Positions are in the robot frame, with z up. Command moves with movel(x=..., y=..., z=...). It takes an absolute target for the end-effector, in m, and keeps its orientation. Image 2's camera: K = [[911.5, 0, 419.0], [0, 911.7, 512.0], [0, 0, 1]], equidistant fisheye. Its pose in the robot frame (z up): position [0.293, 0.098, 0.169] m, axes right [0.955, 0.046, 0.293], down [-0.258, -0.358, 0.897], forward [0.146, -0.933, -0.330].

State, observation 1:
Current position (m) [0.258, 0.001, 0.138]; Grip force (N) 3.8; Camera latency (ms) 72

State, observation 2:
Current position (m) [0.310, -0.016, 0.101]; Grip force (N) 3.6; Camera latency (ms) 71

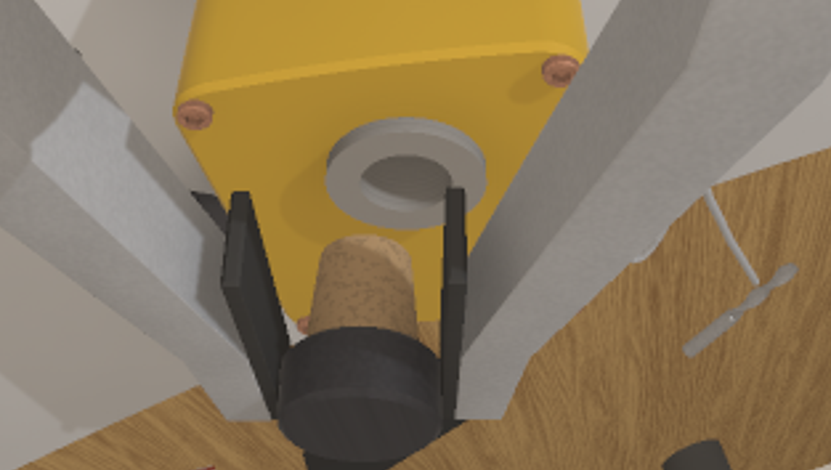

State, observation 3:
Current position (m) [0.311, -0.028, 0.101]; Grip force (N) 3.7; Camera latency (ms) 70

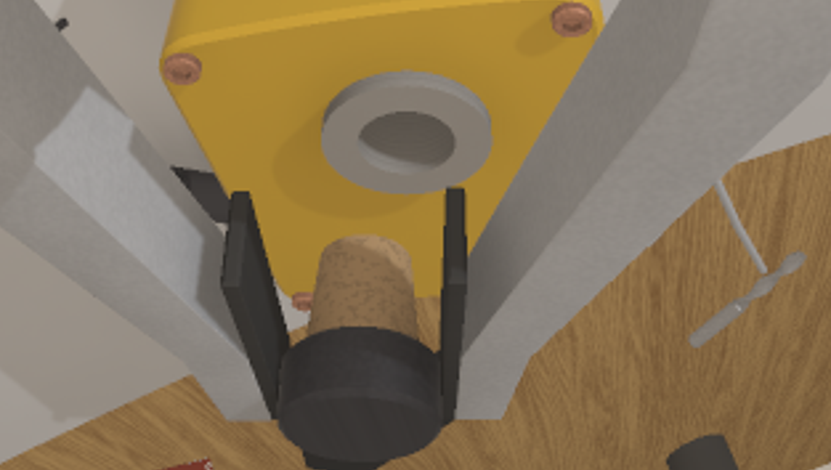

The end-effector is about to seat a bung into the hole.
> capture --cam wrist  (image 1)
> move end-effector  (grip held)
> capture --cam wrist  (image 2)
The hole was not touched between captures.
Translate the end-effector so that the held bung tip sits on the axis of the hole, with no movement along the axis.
movel(x=0.317, y=-0.030, z=0.103)

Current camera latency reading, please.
70 ms
